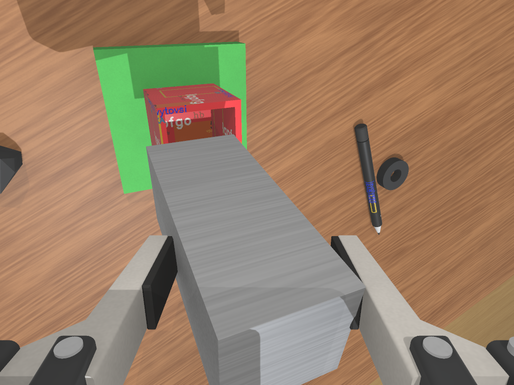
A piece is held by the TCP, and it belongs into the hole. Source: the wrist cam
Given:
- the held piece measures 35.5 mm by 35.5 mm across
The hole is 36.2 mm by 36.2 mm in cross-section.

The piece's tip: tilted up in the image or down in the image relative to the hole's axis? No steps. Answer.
Up
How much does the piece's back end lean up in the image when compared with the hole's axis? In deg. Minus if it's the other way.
-7
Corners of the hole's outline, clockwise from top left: (164, 114), (234, 106), (236, 170), (173, 181)
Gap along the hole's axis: 35.2 mm
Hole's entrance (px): (203, 144)
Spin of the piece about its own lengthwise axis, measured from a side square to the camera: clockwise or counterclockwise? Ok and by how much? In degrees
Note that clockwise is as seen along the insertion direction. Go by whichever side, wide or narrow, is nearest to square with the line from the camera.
Clockwise, 20 degrees
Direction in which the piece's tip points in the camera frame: [-0.40, -0.54, 0.74]
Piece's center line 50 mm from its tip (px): (235, 255)
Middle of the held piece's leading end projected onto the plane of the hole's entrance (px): (176, 150)
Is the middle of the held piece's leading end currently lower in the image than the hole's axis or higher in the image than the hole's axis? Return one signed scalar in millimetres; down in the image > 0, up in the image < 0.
0.8
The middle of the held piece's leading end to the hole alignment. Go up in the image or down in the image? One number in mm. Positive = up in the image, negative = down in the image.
0.8
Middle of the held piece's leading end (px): (194, 177)
